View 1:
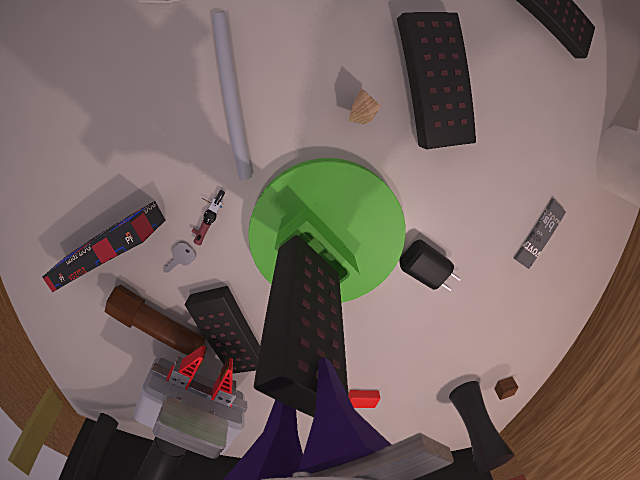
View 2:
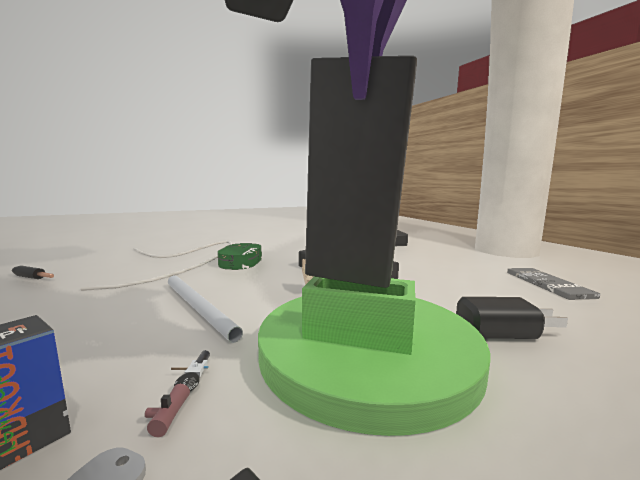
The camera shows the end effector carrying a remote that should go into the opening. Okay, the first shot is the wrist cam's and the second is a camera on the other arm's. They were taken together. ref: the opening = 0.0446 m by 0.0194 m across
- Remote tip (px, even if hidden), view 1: x=309, y=262
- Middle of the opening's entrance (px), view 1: x=318, y=262
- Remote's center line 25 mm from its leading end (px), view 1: x=308, y=287
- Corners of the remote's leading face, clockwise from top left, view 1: x=277, y=248, x=297, y=234, x=339, y=274, x=320, y=286
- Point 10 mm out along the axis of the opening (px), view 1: x=318, y=269
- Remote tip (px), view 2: x=348, y=274
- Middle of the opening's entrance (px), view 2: x=360, y=284
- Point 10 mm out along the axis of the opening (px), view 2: x=361, y=265
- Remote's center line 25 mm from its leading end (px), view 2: x=351, y=228
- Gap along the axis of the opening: 5.2 mm
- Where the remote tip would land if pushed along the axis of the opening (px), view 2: x=348, y=284
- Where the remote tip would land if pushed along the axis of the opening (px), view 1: x=309, y=258
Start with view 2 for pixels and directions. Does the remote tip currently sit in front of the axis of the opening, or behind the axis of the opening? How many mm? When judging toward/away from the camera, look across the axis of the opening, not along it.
In front, 1.4 mm
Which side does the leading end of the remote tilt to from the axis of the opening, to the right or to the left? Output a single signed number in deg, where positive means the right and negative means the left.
-2
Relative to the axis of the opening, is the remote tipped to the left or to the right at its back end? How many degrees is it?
Right, 2 deg
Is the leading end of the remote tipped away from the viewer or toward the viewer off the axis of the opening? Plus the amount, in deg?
Away, 6 deg
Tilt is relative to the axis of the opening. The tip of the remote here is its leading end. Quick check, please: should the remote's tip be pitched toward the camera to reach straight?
Yes
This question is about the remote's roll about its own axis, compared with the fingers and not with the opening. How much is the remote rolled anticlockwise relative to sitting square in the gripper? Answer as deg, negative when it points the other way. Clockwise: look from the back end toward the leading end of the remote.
0
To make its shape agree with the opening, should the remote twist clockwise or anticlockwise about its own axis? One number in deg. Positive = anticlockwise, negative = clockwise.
1
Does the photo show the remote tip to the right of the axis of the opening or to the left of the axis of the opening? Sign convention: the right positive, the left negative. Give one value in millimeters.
-6.5
